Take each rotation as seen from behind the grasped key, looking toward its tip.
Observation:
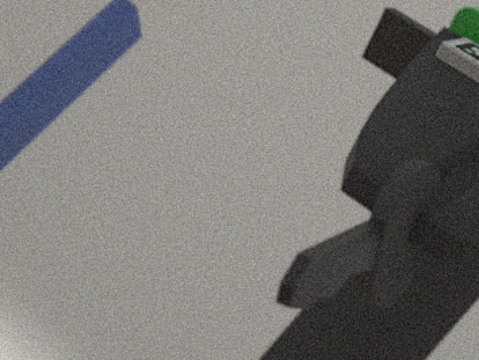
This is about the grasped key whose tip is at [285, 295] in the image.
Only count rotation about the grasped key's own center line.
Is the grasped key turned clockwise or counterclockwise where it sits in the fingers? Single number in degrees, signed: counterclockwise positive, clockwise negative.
-15
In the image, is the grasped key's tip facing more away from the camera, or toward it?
Toward
